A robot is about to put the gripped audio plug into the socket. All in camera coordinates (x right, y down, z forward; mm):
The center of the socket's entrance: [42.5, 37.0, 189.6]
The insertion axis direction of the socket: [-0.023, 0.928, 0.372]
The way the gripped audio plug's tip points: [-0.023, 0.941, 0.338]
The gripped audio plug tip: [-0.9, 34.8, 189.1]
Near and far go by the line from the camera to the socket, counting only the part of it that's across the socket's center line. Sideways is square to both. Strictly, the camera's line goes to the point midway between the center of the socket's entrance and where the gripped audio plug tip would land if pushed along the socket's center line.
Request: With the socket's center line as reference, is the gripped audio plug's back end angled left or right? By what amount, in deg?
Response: 0°

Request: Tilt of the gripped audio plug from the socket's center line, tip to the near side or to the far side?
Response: Near side

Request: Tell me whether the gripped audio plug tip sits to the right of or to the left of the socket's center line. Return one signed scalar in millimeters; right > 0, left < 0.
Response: -43.0
